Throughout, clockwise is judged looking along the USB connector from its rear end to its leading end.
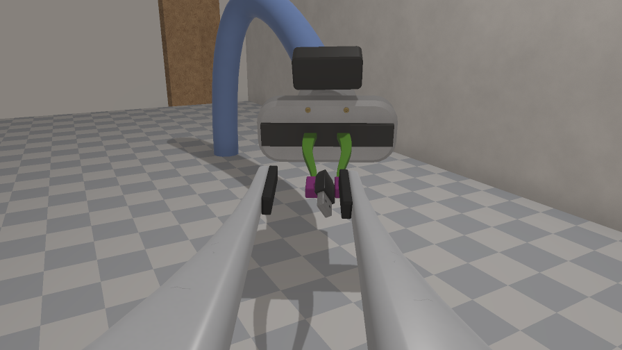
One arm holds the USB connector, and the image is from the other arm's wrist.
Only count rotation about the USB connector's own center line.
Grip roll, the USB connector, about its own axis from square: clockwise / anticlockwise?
Clockwise
